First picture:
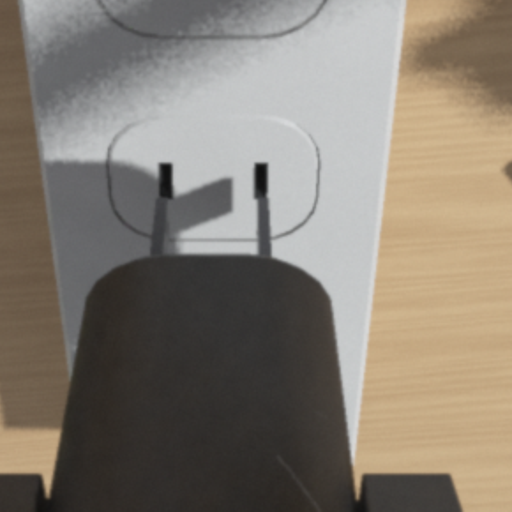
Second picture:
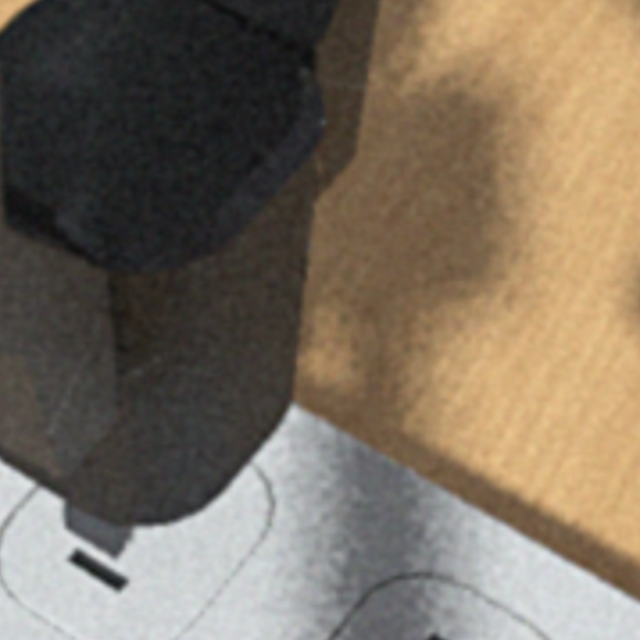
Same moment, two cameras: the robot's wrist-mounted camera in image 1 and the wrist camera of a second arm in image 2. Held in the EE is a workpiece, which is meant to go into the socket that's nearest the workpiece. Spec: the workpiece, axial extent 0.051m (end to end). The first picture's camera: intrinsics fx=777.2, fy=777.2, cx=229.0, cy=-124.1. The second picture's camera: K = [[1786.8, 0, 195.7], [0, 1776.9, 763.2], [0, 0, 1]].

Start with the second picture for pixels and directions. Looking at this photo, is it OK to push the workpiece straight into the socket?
Yes. It's lined up and straight, so push it straight in.
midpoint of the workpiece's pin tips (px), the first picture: (212, 213)
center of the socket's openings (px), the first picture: (213, 181)
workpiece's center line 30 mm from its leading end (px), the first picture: (205, 476)
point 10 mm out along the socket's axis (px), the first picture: (211, 244)
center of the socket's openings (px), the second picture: (135, 527)
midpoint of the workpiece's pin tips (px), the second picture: (132, 497)
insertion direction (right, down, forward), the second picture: [-0.02, 0.43, 0.90]
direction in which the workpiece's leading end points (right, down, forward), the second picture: [-0.02, 0.44, 0.90]
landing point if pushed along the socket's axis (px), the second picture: (133, 526)
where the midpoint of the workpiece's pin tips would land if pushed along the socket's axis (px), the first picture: (213, 182)
